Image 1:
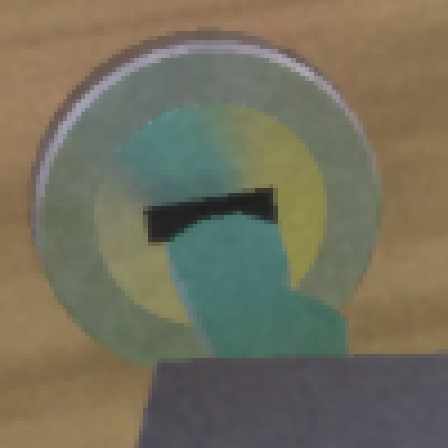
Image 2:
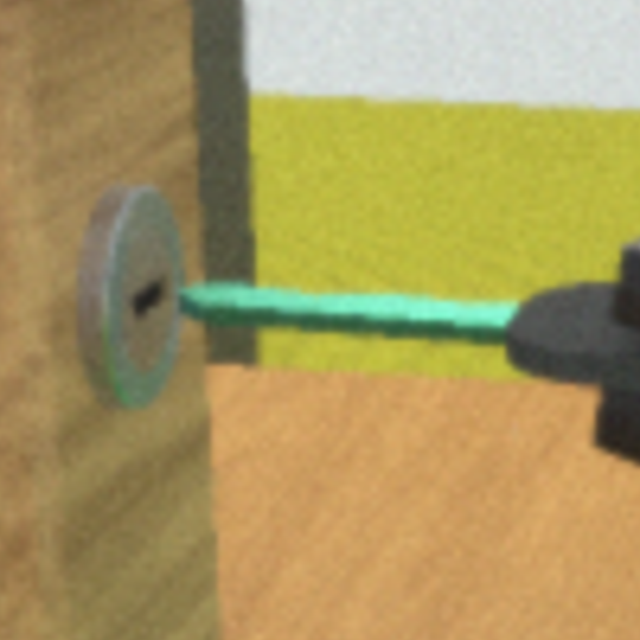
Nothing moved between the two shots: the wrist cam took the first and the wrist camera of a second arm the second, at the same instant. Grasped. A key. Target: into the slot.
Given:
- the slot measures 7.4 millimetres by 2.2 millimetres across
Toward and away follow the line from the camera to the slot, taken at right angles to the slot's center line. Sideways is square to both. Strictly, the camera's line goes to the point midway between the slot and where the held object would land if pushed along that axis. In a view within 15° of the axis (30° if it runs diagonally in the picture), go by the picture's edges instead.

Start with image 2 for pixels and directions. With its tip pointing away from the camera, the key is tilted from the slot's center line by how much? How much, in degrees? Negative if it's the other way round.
0

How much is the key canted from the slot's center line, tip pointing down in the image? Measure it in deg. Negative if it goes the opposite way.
0

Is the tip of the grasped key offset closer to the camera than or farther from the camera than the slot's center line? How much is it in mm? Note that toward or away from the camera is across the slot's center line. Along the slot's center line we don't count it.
farther, 0.1 mm

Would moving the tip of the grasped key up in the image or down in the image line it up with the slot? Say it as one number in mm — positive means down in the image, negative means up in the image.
+0.1

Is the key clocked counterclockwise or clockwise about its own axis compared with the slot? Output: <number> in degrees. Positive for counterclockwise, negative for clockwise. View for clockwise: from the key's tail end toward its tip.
0
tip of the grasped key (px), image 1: [223, 232]
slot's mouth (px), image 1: [211, 215]
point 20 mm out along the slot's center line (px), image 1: [274, 338]
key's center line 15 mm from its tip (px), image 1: [271, 325]
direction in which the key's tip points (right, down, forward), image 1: [-0.25, -0.40, 0.88]
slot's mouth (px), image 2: [147, 298]
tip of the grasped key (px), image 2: [182, 300]
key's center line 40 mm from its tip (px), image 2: [622, 332]
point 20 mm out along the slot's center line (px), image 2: [364, 314]
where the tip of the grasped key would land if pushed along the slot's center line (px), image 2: [148, 297]
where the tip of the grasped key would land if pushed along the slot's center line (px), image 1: [214, 214]
